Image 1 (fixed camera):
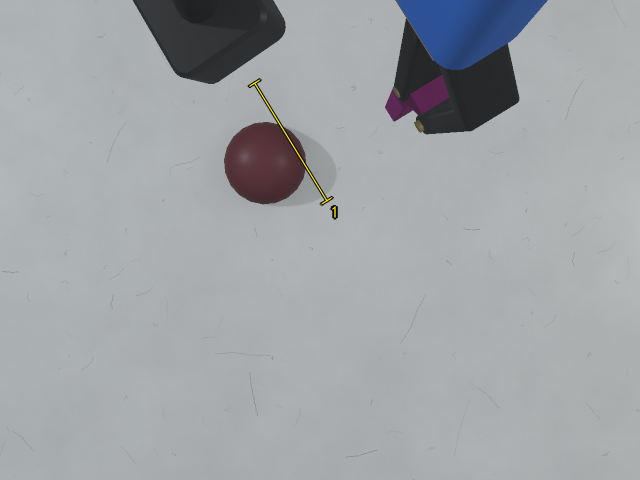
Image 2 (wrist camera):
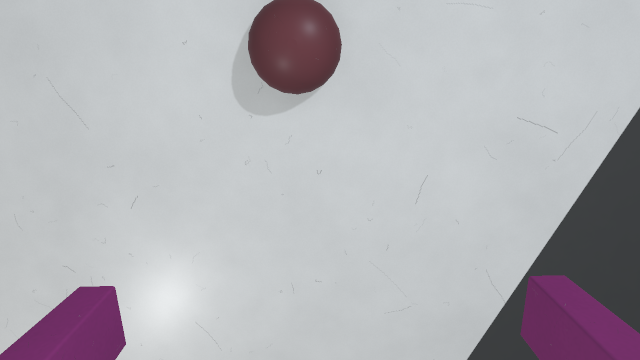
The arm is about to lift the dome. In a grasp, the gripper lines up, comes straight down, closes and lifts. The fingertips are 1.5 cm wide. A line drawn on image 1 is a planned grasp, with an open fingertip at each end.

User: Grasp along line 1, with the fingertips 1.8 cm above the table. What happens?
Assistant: It slips out of the fingers as they lift.
